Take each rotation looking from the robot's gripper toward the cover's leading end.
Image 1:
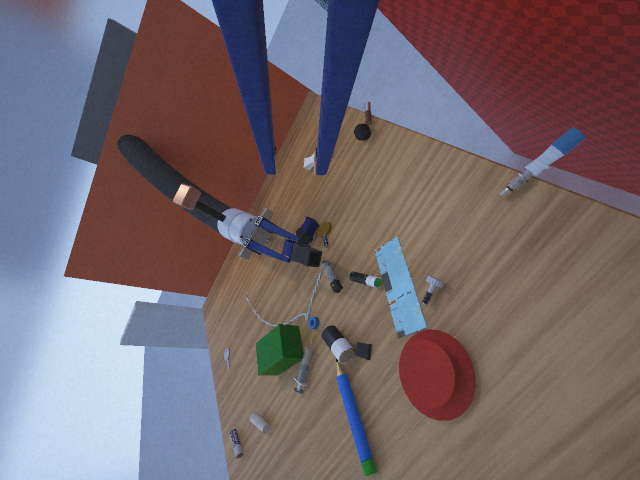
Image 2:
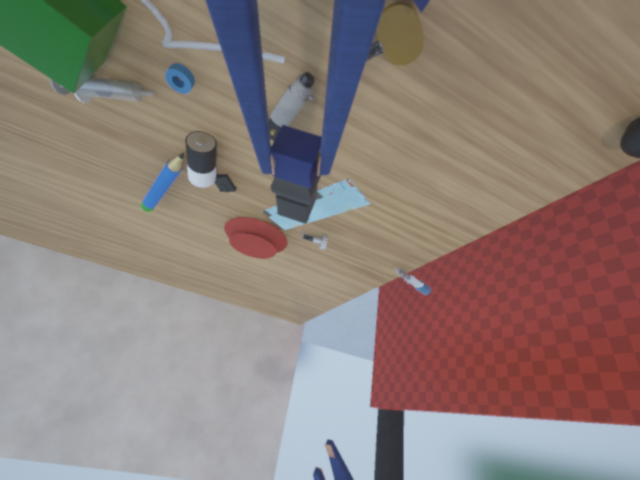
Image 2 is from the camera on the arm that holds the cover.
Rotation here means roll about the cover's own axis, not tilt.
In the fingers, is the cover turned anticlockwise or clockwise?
clockwise
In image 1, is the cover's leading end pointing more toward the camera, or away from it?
toward
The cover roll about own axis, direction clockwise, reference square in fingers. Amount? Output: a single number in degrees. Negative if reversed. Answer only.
20
